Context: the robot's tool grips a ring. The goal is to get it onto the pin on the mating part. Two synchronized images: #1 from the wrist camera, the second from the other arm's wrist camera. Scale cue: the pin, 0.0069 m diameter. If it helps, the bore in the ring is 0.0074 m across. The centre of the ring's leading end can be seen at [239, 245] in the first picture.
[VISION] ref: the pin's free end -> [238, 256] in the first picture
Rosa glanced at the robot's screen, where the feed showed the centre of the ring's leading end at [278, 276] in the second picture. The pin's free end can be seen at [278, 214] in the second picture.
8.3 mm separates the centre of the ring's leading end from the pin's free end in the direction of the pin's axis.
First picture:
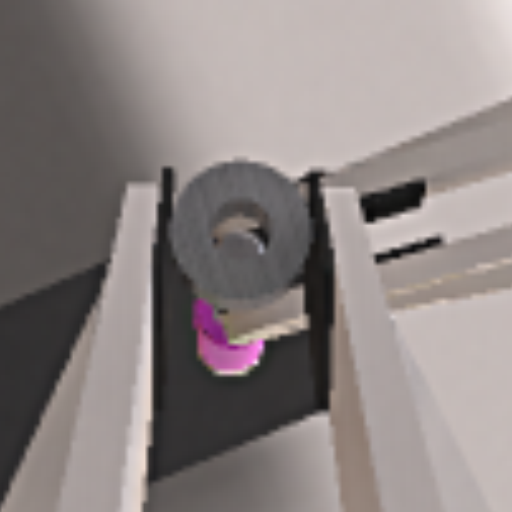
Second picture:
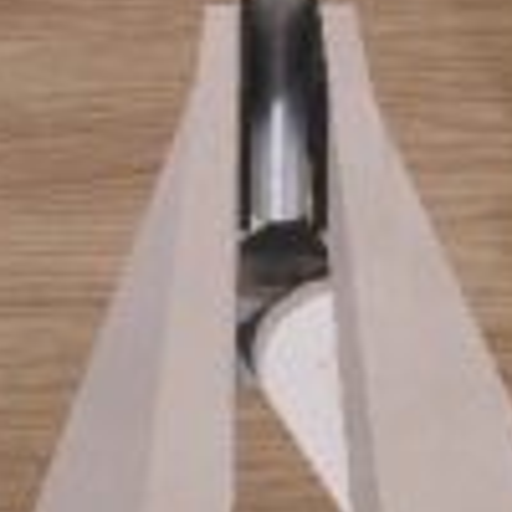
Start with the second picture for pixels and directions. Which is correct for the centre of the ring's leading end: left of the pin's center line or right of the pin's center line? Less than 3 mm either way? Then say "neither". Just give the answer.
neither
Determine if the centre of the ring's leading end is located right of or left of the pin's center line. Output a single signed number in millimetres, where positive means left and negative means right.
0
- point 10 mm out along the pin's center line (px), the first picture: [239, 243]
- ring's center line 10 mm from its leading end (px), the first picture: [240, 231]
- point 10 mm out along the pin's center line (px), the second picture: [278, 288]
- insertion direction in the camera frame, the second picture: [0.00, -0.97, -0.23]
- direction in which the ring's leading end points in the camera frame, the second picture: [0.00, -0.97, -0.23]
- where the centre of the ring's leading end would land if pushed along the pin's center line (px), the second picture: [278, 214]
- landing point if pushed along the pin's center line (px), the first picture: [238, 255]
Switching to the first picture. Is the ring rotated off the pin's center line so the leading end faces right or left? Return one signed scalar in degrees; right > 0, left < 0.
0
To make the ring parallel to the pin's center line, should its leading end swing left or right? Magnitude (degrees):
0°
